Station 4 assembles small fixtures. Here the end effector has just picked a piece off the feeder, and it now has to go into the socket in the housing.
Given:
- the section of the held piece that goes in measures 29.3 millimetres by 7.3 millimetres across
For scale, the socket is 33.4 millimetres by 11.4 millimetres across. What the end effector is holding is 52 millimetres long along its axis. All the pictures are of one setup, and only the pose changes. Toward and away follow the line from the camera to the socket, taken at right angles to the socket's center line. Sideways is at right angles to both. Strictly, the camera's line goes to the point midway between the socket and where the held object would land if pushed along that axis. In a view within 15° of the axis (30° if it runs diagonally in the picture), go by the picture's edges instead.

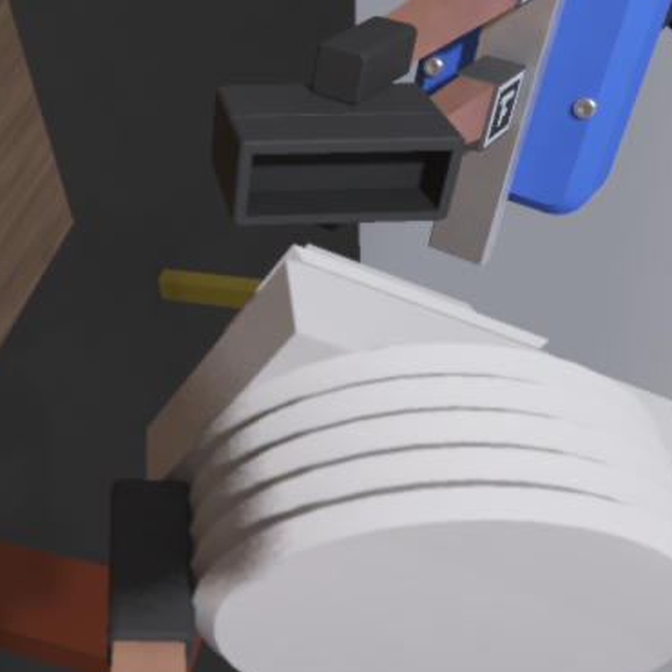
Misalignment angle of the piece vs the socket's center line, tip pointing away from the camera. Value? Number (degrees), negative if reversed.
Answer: -7
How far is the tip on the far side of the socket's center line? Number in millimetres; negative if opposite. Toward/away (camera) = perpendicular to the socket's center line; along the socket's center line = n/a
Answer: 0.7
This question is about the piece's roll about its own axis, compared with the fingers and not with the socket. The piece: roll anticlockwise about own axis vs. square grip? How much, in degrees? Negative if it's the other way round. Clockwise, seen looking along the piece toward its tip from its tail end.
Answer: -23
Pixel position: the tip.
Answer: (376, 290)

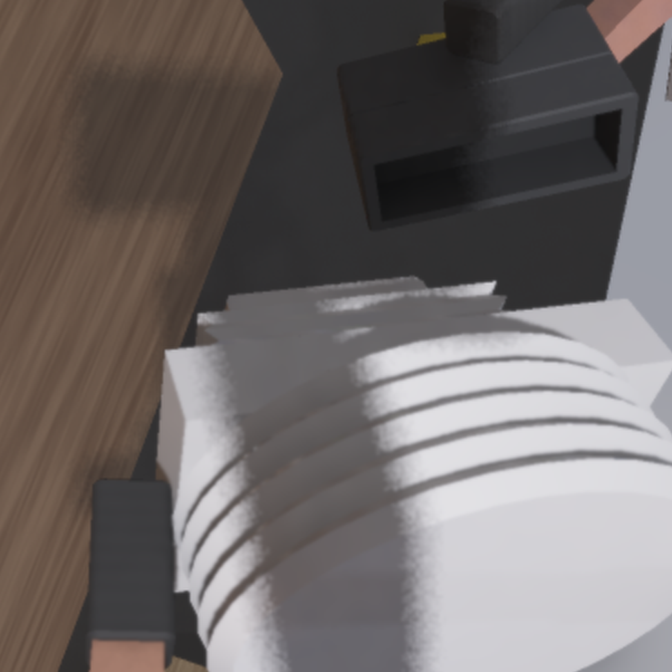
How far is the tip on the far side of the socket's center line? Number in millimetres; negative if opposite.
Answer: 3.1
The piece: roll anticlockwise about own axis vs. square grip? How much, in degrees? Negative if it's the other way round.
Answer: 0
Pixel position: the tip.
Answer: (318, 303)
